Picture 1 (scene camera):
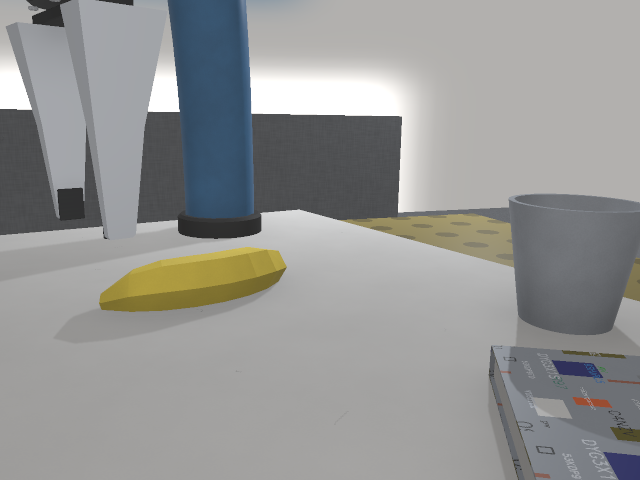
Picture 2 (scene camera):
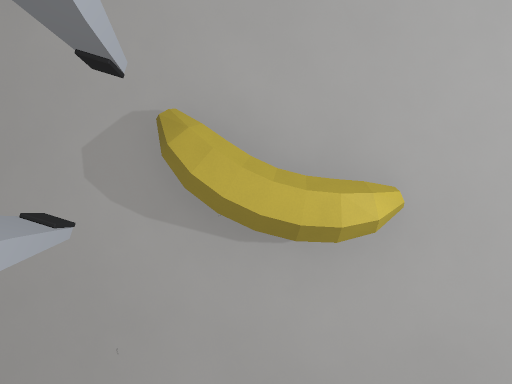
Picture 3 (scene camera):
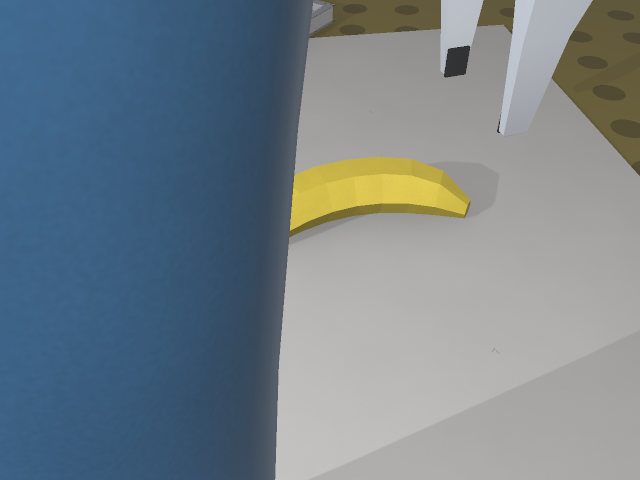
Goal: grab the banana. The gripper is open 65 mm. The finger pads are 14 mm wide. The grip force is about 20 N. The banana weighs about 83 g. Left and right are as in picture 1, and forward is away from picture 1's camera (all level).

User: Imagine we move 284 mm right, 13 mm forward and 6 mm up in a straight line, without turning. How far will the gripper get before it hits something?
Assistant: About 238 mm
